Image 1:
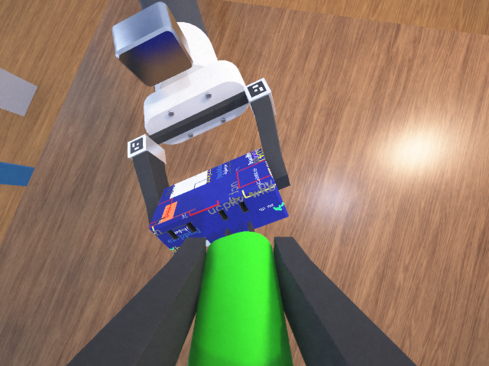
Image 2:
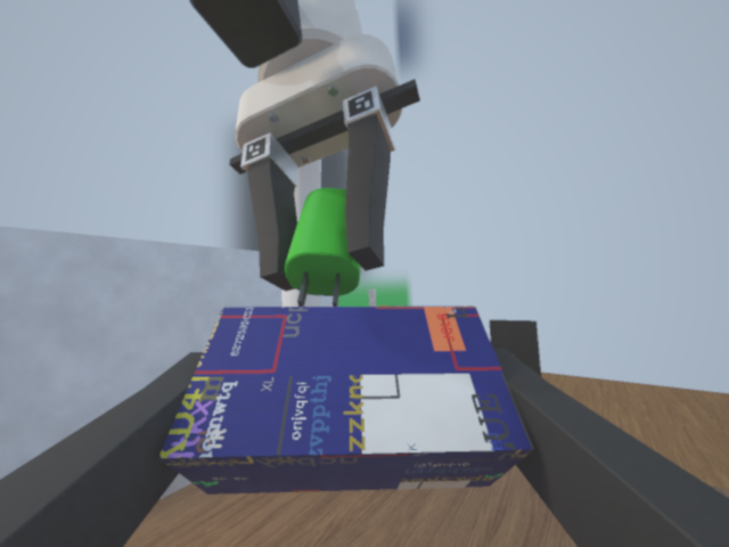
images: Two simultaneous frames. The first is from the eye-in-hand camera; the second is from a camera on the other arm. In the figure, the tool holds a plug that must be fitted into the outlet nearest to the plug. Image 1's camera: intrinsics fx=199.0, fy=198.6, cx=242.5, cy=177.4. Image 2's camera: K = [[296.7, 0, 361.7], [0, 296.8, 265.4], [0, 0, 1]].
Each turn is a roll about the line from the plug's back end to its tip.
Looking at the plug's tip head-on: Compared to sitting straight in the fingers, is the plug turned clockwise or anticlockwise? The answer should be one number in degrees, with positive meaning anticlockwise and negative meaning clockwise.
-23
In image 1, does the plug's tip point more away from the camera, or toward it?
away
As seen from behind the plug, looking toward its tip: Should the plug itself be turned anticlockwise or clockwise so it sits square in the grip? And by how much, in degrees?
23° clockwise
